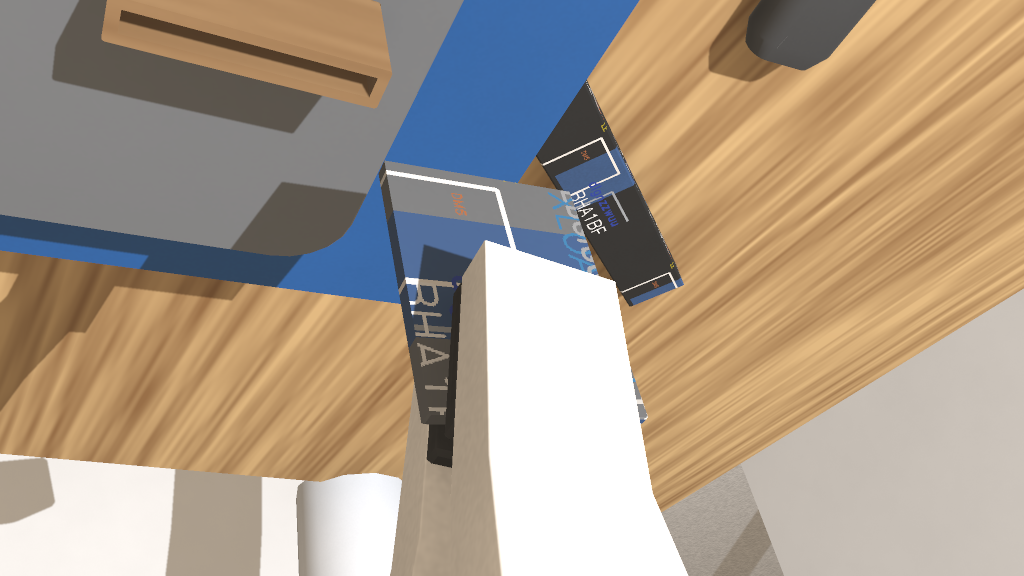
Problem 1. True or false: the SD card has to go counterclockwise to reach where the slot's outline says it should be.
False.
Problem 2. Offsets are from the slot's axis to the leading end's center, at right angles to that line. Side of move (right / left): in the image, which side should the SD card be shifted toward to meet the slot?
Left
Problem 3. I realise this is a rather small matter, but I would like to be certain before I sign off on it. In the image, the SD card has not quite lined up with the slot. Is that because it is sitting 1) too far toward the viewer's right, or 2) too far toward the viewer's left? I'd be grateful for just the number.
1
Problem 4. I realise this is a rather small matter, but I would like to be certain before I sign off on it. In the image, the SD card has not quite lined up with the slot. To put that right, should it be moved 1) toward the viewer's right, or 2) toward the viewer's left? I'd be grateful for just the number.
2
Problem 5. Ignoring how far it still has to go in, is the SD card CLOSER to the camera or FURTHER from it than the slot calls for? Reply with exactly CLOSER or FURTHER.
FURTHER
